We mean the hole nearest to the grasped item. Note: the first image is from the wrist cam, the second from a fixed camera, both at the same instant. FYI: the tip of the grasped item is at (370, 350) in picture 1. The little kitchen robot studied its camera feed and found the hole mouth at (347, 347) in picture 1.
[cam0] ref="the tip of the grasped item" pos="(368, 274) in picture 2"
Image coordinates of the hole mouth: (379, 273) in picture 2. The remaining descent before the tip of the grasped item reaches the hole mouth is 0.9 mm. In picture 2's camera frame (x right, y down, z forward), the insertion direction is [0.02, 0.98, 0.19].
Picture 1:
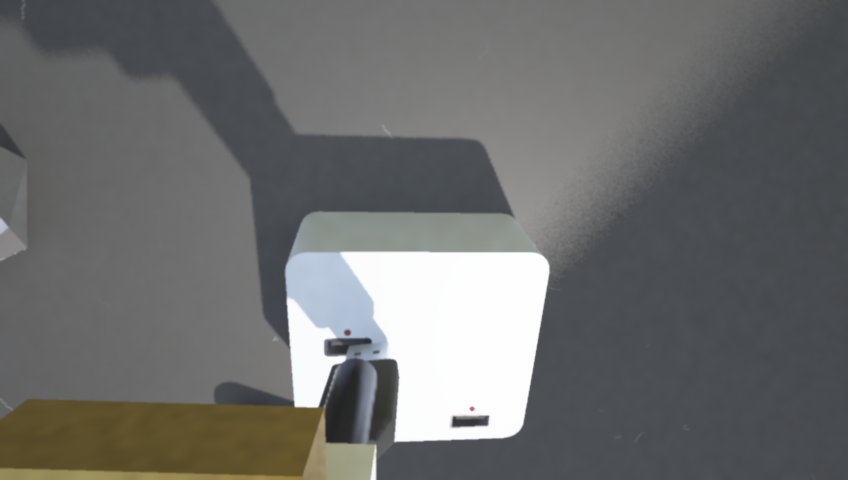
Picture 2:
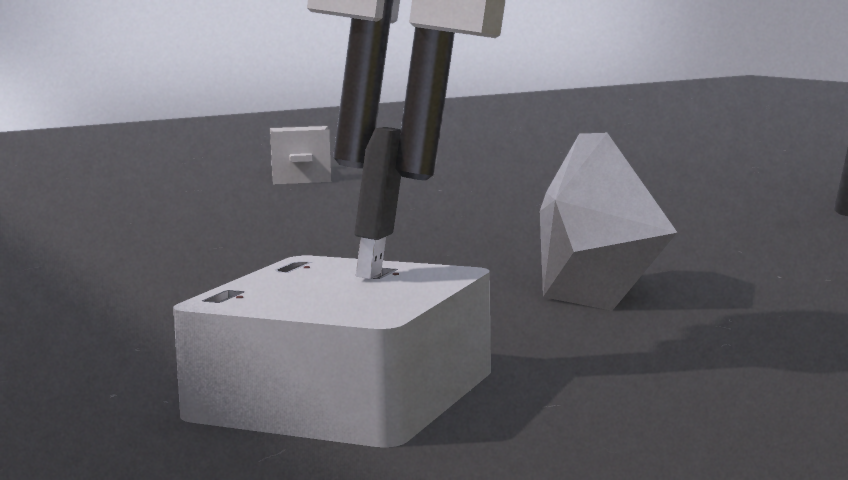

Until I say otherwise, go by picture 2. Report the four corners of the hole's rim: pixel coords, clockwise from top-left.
(363, 277), (381, 268), (395, 269), (378, 278)

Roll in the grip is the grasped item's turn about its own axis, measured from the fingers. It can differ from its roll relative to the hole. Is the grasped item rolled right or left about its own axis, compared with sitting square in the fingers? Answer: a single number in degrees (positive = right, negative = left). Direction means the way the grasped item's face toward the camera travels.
8.1

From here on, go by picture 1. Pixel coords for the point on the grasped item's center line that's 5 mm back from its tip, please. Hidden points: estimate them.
(368, 359)

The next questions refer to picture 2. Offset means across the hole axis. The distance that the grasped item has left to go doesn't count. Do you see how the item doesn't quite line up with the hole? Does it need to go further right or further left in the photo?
It needs to go further right.

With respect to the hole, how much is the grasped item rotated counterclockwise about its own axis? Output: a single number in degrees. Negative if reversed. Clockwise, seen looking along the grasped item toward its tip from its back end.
8.7

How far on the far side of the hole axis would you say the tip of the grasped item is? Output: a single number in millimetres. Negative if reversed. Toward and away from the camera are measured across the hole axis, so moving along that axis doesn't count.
-6

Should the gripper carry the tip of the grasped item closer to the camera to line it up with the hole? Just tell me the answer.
no

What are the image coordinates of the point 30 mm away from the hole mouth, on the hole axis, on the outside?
(376, 173)

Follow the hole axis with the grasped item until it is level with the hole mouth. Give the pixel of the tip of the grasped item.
(368, 277)

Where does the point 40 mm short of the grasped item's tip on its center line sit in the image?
(386, 139)

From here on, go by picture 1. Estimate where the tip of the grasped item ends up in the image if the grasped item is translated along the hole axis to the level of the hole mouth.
(370, 348)

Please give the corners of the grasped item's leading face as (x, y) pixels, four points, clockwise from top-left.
(348, 345), (389, 341), (391, 355), (351, 359)

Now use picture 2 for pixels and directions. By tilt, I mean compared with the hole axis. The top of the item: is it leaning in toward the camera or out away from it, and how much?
Out away from the camera, 1.8 degrees

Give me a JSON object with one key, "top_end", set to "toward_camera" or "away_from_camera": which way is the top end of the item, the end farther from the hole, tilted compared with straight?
{"top_end": "away_from_camera"}

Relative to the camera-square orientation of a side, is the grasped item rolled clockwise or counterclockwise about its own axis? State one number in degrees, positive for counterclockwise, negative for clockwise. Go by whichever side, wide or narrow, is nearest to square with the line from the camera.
-15.3

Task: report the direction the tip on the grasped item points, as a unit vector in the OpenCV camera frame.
[-0.14, 0.98, 0.15]

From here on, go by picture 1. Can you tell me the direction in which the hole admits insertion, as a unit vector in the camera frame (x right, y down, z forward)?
[-0.09, -0.40, 0.91]

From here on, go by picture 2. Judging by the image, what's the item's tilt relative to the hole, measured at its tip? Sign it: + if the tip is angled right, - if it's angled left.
-9.5°
